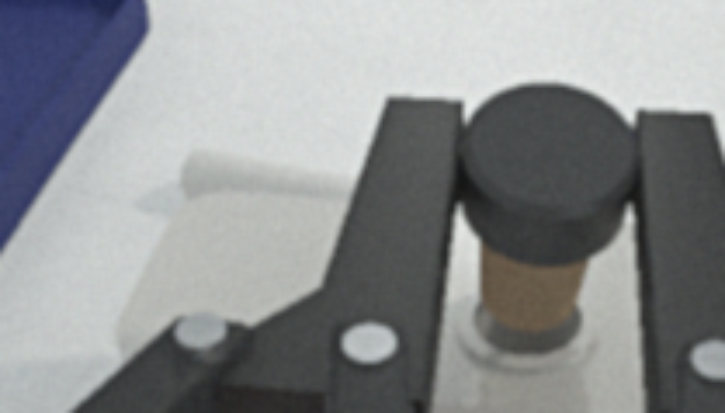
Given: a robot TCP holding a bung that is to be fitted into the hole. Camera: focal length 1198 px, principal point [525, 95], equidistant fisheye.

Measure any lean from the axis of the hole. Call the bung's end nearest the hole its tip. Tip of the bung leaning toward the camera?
No
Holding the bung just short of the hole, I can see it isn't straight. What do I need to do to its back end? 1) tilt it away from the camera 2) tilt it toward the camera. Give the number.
1
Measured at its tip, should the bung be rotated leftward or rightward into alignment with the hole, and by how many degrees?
Rightward, 4°
